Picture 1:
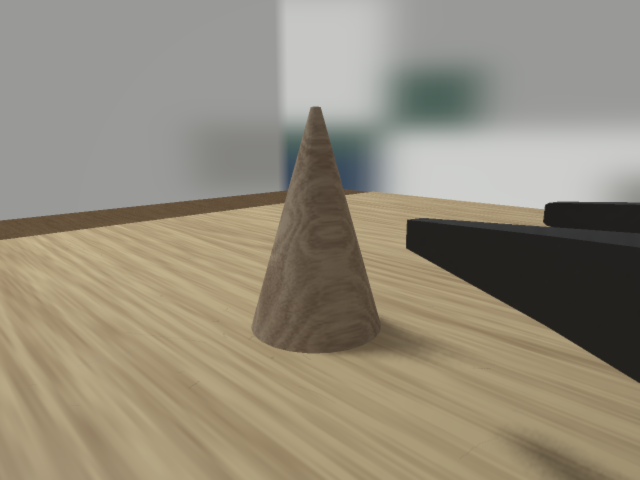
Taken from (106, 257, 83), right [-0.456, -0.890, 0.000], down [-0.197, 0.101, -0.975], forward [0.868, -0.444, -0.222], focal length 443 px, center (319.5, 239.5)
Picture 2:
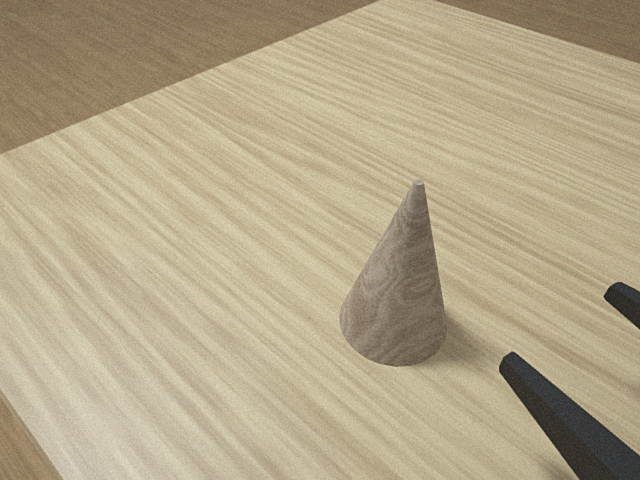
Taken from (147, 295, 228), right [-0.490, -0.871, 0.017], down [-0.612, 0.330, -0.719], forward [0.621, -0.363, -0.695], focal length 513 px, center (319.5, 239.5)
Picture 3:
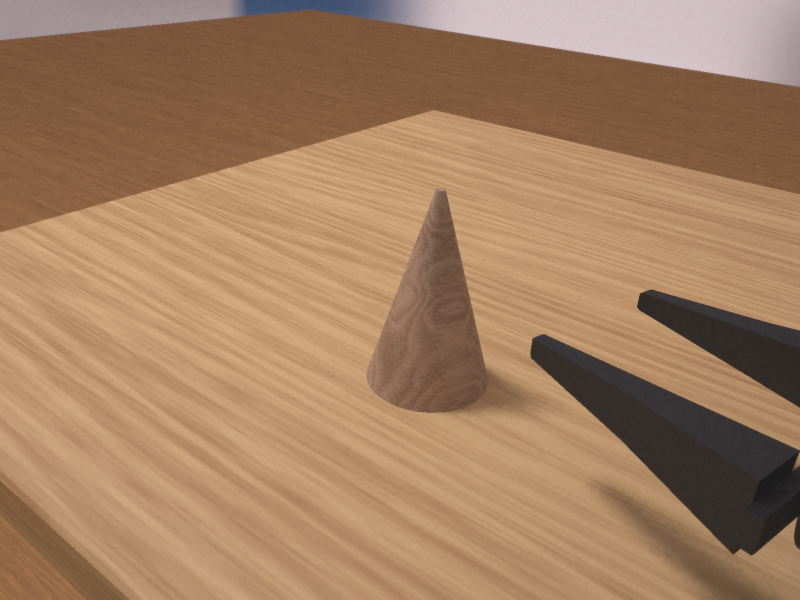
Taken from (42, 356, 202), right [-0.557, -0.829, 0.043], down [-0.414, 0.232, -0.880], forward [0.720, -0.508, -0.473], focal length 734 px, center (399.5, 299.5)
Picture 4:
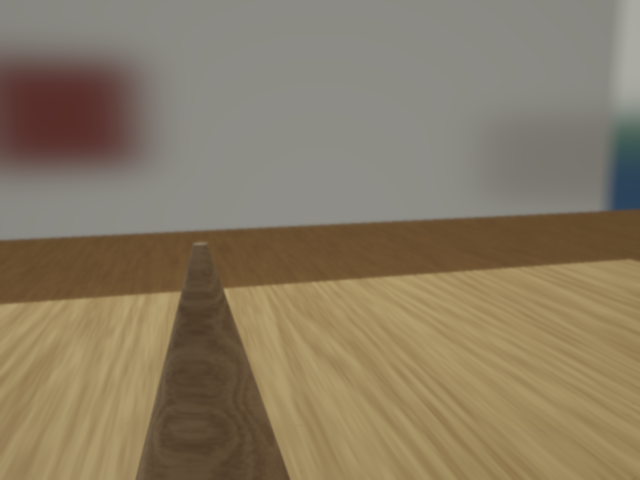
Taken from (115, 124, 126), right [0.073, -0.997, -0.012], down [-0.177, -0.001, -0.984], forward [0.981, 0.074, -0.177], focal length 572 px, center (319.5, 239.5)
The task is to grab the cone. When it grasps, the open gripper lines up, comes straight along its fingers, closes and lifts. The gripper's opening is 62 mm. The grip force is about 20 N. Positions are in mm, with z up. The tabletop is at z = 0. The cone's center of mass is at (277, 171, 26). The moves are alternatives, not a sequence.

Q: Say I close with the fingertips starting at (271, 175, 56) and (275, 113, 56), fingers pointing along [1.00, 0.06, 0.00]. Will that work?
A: No

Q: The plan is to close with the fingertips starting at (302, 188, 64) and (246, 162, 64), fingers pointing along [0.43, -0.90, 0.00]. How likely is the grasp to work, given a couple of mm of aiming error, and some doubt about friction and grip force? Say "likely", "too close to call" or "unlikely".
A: too close to call
